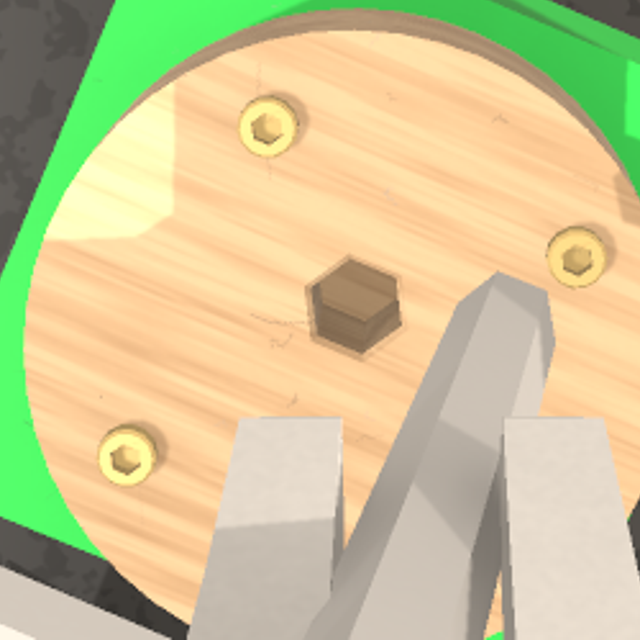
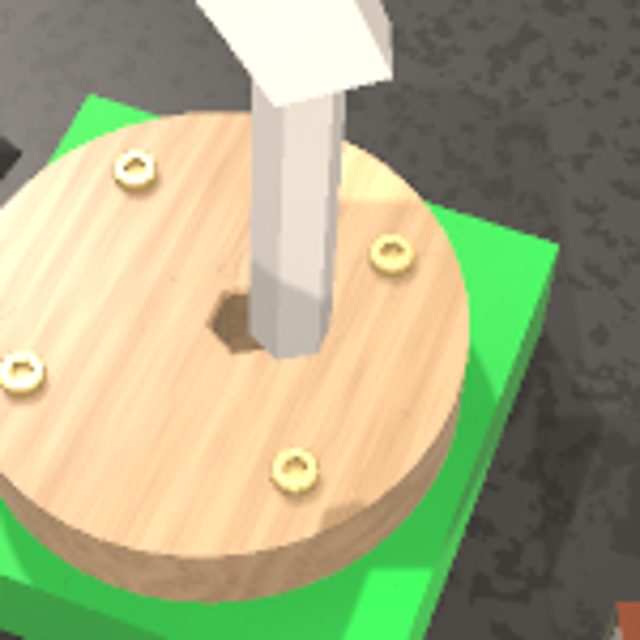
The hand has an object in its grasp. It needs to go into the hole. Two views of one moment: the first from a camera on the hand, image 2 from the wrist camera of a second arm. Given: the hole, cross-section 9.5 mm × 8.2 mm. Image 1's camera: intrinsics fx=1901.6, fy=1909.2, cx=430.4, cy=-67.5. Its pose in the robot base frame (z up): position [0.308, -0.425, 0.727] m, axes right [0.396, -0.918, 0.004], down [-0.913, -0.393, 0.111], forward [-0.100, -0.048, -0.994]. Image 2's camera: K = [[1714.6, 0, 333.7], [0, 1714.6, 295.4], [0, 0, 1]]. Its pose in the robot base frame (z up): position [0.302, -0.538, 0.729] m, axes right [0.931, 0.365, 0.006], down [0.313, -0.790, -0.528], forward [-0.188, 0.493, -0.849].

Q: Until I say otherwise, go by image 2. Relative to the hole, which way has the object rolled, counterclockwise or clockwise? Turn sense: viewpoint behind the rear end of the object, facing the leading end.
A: Counterclockwise

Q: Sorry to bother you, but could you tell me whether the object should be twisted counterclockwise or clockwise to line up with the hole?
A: Clockwise

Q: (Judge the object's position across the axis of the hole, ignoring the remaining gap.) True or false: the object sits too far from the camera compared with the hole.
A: False

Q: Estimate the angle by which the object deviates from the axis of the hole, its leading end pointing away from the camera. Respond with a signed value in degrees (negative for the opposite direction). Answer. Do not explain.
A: -8

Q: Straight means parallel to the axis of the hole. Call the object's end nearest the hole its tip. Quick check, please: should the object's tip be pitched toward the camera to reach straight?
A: No

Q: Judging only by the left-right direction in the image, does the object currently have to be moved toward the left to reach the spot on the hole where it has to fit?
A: Yes

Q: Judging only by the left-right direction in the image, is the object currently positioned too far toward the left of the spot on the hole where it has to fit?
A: No

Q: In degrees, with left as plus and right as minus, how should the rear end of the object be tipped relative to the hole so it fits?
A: +3°

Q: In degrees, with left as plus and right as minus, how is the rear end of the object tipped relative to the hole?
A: -3°
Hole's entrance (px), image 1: [356, 308]
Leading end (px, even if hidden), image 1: [507, 320]
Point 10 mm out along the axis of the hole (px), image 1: [352, 342]
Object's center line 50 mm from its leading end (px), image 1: [427, 549]
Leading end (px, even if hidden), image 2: [290, 332]
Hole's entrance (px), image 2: [248, 319]
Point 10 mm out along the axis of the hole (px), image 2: [245, 275]
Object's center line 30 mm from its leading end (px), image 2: [297, 133]
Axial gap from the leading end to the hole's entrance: 19.6 mm
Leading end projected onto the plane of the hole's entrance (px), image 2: [293, 417]
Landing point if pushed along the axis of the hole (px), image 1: [498, 256]

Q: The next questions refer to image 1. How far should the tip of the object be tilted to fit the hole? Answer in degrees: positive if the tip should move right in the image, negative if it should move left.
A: -8°
